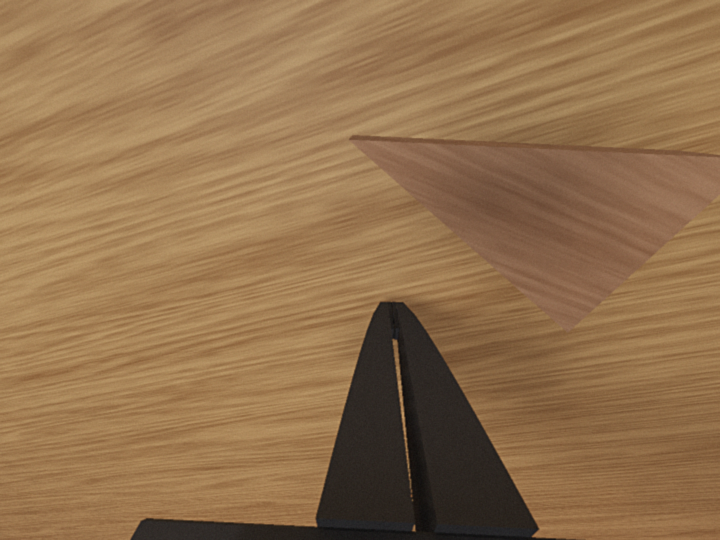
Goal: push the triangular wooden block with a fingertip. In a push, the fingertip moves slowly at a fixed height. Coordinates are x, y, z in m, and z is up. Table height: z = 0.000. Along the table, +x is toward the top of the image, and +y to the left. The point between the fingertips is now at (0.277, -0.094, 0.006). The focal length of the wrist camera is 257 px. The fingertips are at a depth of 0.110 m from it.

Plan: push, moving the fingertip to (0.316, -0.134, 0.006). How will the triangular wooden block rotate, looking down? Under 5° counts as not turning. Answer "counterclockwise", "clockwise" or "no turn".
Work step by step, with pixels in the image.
The push goes from (391, 306) to (513, 222).
In the image, it goes mostly right.
The center of mass is at (539, 216). Projected to the push's height, it's at (532, 212).
The push's line passes through the center of mass.
Pushing right, through the center of mass, slides it with almost no turn.
Answer: no turn
